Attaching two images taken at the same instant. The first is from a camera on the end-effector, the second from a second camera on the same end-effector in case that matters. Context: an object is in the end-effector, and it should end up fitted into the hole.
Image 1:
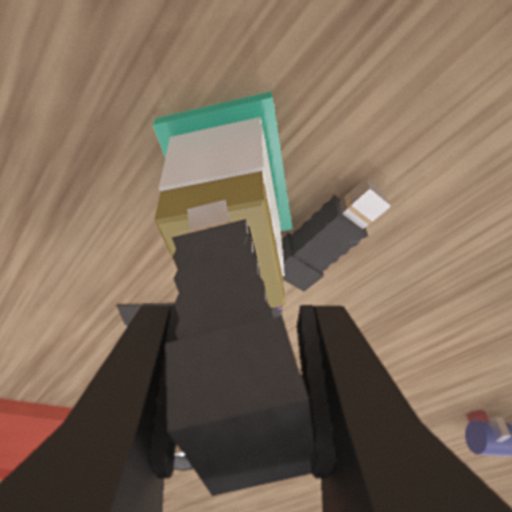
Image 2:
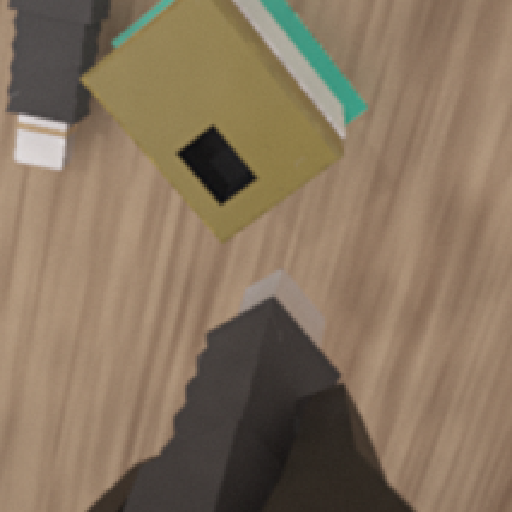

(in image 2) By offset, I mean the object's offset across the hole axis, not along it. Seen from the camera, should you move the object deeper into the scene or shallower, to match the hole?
Shallower
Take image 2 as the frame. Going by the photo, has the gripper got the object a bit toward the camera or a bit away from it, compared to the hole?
A bit away from the camera, 14.1 mm.
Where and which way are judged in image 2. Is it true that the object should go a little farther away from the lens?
No
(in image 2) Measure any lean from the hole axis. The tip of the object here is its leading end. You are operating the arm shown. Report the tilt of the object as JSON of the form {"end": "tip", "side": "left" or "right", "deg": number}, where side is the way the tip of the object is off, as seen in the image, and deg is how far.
{"end": "tip", "side": "right", "deg": 3}
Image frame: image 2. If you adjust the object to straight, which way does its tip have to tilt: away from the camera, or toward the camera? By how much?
Away from the camera, 10 degrees
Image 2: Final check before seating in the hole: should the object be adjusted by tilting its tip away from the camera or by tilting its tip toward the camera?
It should be adjusted by tilting its tip 10° away from the camera.
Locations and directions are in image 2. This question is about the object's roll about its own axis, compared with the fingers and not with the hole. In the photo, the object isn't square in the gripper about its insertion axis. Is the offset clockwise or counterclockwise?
Counterclockwise
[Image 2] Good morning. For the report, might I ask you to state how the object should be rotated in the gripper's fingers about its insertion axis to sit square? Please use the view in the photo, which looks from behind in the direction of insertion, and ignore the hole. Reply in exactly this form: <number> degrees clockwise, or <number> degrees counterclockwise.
11 degrees clockwise
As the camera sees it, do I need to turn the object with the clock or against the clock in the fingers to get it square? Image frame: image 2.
with
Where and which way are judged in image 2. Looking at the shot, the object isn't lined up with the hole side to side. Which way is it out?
Right
